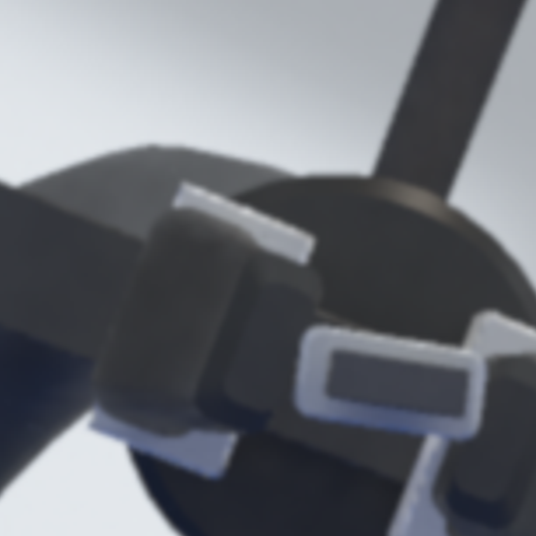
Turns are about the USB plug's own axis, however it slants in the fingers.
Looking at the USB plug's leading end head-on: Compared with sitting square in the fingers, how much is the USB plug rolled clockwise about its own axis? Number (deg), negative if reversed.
-13

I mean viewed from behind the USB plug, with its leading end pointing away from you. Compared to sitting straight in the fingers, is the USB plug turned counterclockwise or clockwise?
clockwise

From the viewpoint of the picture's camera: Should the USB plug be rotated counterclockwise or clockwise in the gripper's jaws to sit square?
clockwise

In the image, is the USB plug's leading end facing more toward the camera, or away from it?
toward
